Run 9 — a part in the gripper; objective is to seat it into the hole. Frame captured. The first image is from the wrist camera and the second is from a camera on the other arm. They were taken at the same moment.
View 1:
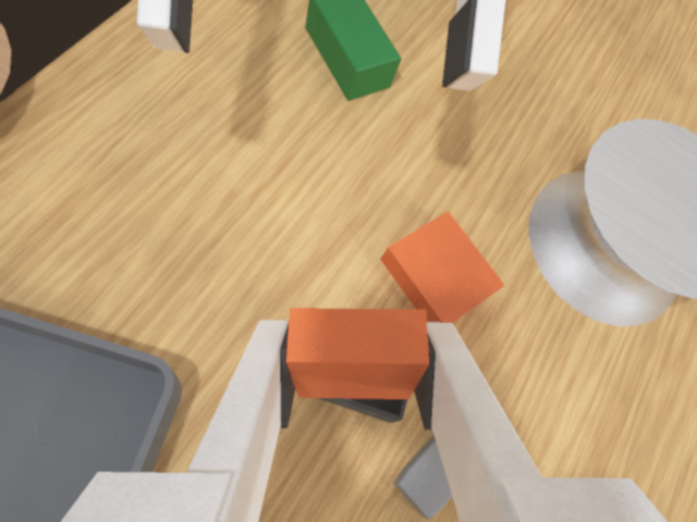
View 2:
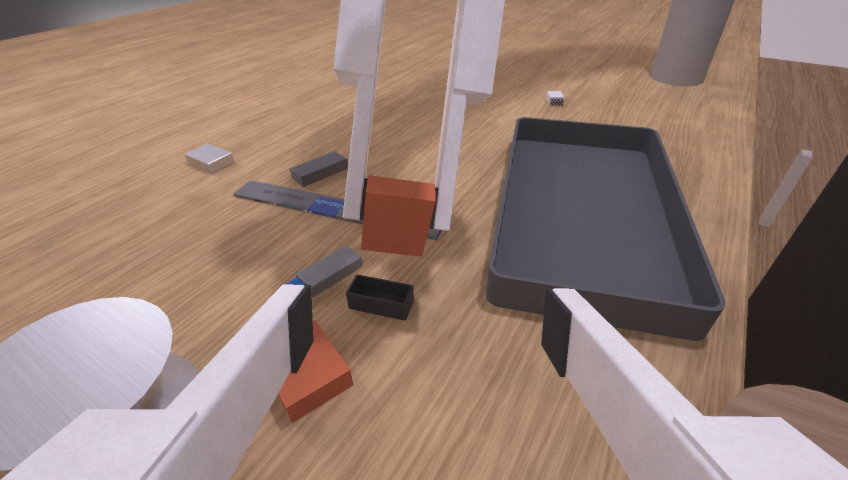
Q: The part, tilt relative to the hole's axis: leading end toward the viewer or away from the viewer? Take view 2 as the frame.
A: away

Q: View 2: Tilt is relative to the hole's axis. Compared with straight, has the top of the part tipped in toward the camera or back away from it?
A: It has tipped 7 degrees in toward the camera.

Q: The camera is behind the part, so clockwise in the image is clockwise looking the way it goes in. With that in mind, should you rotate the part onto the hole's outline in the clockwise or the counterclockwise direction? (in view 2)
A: Rotate it in the clockwise direction.

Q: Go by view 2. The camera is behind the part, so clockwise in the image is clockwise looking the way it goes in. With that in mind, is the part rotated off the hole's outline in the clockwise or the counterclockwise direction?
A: It's rotated off in the counterclockwise direction.

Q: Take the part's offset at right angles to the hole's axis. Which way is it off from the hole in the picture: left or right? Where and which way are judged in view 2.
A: Right

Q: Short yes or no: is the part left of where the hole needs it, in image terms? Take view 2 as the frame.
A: No

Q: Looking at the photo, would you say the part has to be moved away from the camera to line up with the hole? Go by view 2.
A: No

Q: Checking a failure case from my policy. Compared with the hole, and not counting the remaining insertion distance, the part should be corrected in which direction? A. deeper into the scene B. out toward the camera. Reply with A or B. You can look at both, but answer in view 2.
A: B
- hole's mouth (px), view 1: (361, 382)
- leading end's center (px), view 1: (354, 376)
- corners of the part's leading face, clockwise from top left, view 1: (300, 353), (407, 355), (409, 399), (298, 397)
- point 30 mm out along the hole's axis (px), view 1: (382, 368)
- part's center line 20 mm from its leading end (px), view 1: (355, 356)
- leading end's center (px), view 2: (392, 244)
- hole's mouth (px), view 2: (379, 289)
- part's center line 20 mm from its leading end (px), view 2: (397, 215)
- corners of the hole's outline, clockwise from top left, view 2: (357, 275), (410, 286), (403, 303), (348, 292)
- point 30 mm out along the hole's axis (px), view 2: (375, 248)
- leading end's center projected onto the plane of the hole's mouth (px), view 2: (395, 285)
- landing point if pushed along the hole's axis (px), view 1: (336, 389)

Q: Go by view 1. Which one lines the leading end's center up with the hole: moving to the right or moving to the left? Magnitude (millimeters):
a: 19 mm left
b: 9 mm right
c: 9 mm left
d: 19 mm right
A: b
